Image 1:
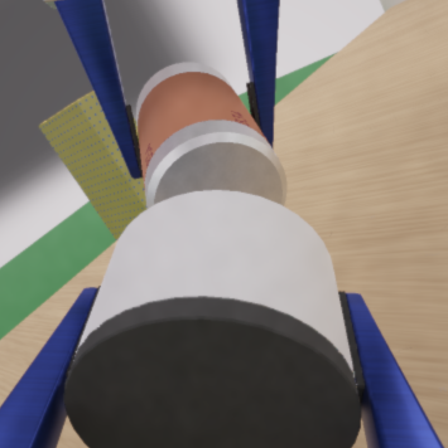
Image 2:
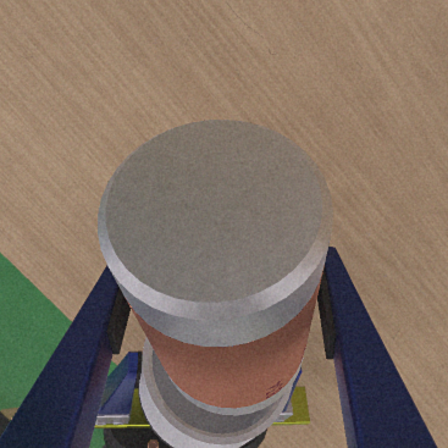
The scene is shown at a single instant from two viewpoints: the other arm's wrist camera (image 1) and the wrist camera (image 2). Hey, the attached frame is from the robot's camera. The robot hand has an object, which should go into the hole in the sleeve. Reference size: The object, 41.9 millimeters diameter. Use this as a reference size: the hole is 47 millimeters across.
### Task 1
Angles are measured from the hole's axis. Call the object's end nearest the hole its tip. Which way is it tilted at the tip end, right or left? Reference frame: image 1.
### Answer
right
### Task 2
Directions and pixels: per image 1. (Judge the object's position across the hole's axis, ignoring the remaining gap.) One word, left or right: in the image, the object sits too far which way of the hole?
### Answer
left
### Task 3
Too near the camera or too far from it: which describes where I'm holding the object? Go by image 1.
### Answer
Too near the camera.
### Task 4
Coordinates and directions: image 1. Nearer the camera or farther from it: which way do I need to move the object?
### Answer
Farther from it.
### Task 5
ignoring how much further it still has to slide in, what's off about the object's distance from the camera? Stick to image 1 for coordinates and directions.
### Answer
it's too close
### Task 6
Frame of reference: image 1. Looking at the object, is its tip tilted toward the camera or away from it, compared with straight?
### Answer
toward
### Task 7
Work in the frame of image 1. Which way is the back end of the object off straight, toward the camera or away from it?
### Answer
Away from the camera, by 3°.
